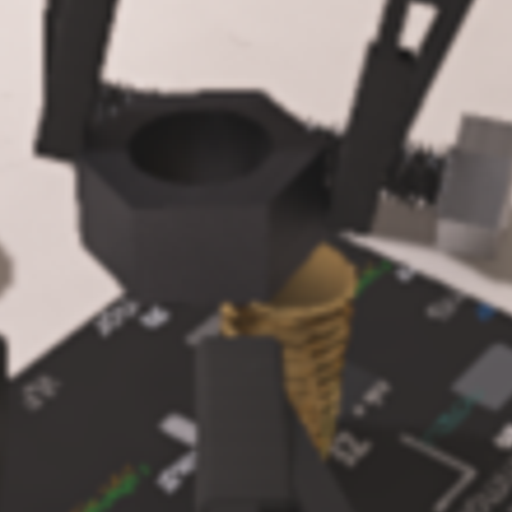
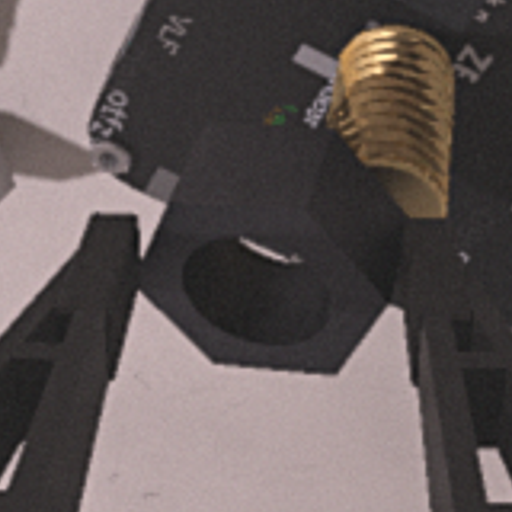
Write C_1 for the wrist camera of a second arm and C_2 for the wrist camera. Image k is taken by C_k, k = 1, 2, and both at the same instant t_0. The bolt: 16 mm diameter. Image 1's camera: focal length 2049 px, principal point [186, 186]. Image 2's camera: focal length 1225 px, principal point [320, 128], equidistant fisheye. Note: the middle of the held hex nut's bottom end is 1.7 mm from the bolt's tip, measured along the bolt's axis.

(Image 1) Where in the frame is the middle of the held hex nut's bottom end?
[203, 243]

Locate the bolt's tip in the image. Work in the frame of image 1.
[291, 271]

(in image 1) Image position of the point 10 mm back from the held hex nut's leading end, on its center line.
[200, 172]

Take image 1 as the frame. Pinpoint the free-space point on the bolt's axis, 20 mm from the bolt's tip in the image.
[309, 129]

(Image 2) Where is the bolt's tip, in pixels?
[379, 211]

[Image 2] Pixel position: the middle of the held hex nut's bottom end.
[286, 210]

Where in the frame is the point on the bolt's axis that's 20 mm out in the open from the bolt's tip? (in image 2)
[364, 341]

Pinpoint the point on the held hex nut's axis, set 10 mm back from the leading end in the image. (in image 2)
[264, 270]

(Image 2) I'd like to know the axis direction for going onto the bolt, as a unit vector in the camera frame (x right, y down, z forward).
[0.12, -0.63, 0.76]

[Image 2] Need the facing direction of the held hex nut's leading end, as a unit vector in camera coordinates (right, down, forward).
[0.23, -0.62, 0.75]

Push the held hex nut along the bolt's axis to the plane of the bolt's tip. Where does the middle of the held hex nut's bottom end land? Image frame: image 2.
[288, 200]

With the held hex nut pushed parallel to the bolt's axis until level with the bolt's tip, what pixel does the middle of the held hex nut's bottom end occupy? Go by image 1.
[202, 254]

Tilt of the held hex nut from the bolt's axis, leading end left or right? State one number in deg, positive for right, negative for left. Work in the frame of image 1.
6

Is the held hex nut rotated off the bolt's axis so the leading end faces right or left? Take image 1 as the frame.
Right

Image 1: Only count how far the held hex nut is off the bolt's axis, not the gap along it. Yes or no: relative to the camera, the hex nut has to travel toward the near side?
Yes

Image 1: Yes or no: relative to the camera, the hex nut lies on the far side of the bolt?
Yes
